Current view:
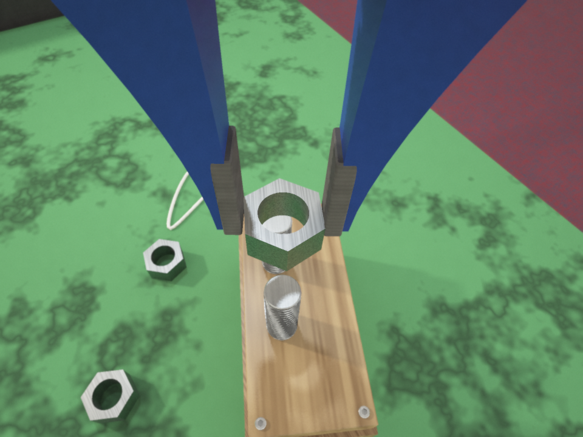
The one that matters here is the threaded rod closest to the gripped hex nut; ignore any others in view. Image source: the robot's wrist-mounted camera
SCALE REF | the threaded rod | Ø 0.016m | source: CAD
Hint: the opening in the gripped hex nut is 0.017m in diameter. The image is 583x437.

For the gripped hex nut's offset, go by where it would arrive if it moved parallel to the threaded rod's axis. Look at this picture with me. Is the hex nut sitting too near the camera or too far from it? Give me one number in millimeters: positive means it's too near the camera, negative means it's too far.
-7.9 mm

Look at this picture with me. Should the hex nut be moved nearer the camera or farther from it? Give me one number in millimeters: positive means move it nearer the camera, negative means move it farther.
+7.9 mm
